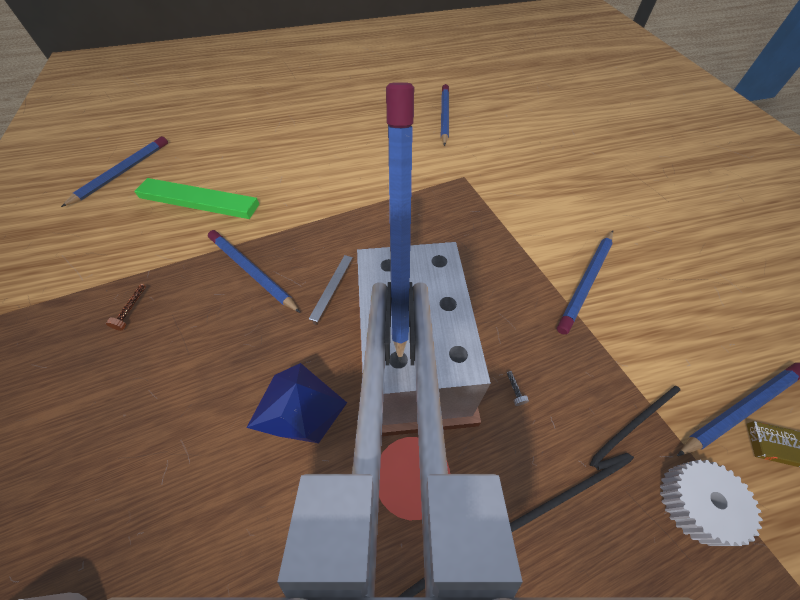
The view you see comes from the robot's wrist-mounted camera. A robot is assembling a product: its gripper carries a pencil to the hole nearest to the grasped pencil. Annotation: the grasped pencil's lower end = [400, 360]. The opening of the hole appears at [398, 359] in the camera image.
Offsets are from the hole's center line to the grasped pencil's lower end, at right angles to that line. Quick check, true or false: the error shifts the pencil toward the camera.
True
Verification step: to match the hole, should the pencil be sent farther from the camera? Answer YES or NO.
YES
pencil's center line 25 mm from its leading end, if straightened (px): [399, 338]
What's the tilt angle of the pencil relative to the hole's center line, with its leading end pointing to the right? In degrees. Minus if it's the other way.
-1
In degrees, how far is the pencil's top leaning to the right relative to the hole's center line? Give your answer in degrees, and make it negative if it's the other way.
+1
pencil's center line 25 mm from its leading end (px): [400, 323]
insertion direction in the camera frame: [0.01, 0.55, 0.83]
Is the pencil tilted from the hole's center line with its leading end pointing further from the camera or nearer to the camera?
nearer
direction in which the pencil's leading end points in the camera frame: [0.00, 0.81, 0.59]
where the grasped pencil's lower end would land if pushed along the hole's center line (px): [400, 364]
